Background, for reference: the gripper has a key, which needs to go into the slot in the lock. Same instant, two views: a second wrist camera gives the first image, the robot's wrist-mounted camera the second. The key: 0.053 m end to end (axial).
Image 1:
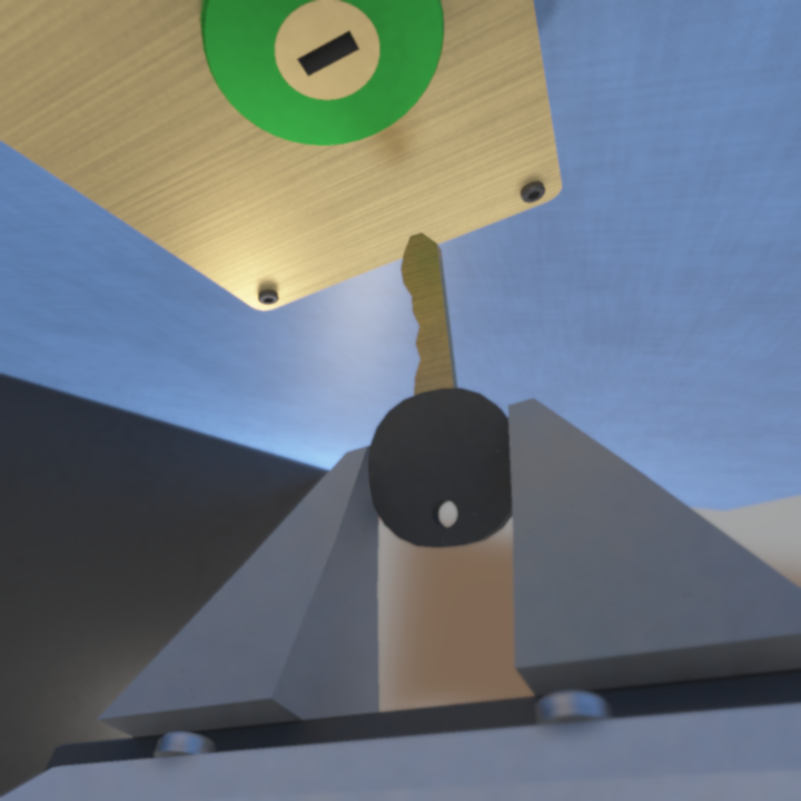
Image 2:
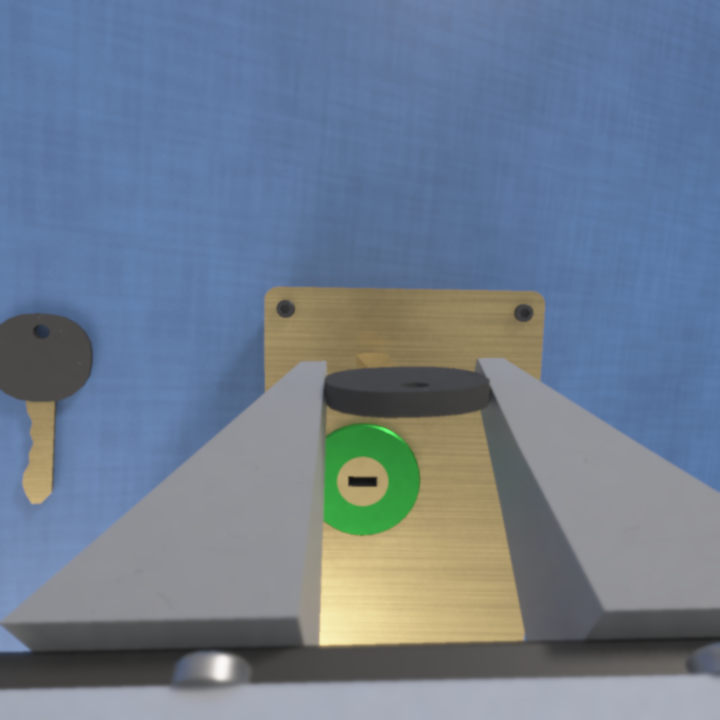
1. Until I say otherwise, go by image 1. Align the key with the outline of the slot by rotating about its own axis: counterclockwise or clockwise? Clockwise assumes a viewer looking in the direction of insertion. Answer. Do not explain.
Clockwise
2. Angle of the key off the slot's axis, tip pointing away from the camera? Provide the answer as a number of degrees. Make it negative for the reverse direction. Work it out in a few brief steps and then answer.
If it were straight, the key would be seen about 55° from end-on
It's seen about 57° from end-on
Its rear end leans 57 - 55 = 2° away from the camera, so its tip points towards the camera
So: -2
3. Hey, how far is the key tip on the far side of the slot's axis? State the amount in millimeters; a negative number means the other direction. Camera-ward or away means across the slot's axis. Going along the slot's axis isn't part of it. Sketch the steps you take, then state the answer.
Image 1: tip at (418, 237), slot at (328, 53)
Image 2: tip at (369, 357), slot at (362, 481)
Let g be the gap along the axis, d the offset away from image 1's camera, and s the offset to the right in image 1
s ≈ 7.4 mm
In image 1 it looks 29.3 mm out along the axis: 0.61 g + 0.79 d - 0.06 s = 29.3
In image 2 it looks -28.4 mm out along the axis: 0.36 g - 0.89 d - 0.27 s = -28.4
Solving: g = 6.8 mm, d = 32.4 mm
So: 32.4
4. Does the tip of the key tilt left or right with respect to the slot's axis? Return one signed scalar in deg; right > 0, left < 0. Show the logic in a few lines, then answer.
Tip at (418, 237)
50 mm back along its center line: (448, 523)
If it were straight, that would be at (482, 518)
The difference has a component of 33.5 px left
At about 6.71 px/mm, that's 33.5 / 6.71 = 5.0 mm
Its rear end leans asin(5.0 / 50) = 6° that way, so its tip points right
So: 6
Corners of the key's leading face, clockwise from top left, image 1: (410, 235), (421, 232), (426, 239), (415, 242)
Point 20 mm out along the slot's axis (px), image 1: (351, 179)
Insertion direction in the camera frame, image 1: [-0.18, -0.93, 0.33]
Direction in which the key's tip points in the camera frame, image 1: [-0.08, -0.95, 0.29]
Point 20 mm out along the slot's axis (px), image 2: (363, 516)
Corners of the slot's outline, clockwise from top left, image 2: (348, 476), (377, 476), (377, 487), (348, 486)
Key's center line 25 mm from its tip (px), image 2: (387, 372)
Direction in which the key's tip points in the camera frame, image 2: [-0.11, -0.11, 0.99]
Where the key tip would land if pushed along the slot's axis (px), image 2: (369, 354)
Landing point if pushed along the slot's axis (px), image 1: (411, 207)
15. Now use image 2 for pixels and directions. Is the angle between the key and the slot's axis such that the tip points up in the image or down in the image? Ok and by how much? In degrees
0°
